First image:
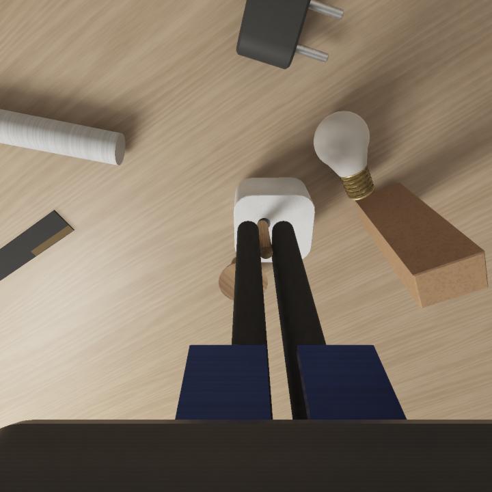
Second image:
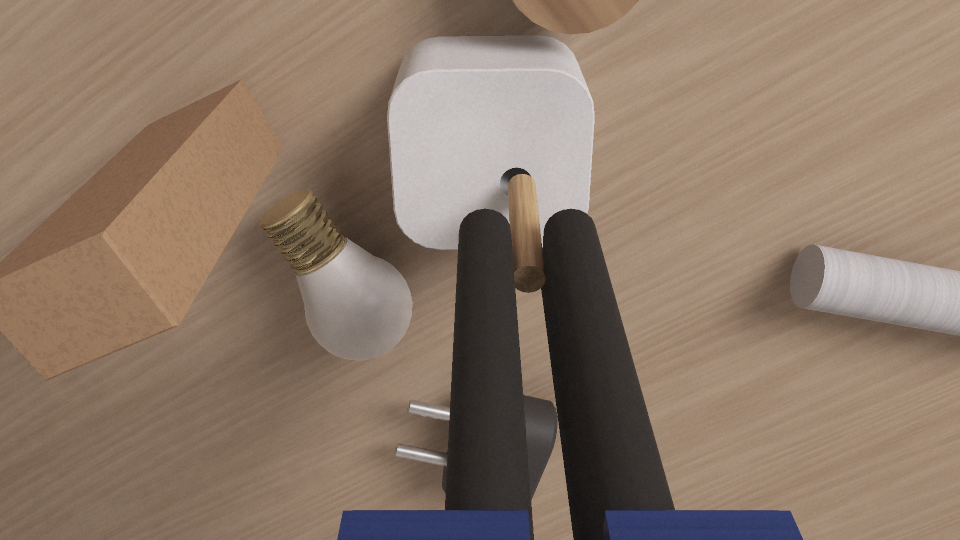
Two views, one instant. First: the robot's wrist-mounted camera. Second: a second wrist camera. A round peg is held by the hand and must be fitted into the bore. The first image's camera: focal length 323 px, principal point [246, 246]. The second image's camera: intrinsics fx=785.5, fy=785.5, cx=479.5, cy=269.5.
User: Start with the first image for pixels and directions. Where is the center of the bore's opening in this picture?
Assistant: [263, 223]

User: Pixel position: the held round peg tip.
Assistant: [262, 225]

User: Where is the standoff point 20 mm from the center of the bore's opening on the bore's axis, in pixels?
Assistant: [265, 240]

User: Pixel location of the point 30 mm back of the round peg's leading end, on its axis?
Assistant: [265, 246]

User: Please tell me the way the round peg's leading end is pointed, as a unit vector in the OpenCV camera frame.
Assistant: [-0.01, -0.41, 0.91]

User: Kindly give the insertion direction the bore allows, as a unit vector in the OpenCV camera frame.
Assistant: [0.00, -0.50, 0.87]

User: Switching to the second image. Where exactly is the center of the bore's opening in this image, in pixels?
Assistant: [516, 182]

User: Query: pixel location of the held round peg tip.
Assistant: [521, 186]

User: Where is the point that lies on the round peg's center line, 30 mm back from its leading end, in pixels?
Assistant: [527, 258]

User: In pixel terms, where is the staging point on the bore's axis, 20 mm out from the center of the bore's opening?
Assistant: [519, 219]

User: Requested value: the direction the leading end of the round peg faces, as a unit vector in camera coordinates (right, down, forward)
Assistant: [0.01, -0.58, 0.81]

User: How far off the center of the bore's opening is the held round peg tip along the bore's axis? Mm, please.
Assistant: 2 mm

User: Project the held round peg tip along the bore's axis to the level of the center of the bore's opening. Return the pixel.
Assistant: [521, 182]

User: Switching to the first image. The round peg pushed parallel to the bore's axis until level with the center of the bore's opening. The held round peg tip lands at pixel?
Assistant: [261, 223]

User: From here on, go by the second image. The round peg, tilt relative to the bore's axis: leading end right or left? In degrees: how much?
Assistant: Right, 1°

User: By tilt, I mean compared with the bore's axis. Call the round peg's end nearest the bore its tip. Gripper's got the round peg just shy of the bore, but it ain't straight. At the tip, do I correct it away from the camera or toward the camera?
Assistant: Away

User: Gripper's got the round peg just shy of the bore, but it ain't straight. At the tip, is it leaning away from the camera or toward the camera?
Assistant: Toward

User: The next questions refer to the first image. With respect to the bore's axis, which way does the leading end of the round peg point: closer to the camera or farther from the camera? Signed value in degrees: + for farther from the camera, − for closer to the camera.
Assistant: 6

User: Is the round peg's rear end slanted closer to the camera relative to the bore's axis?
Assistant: Yes
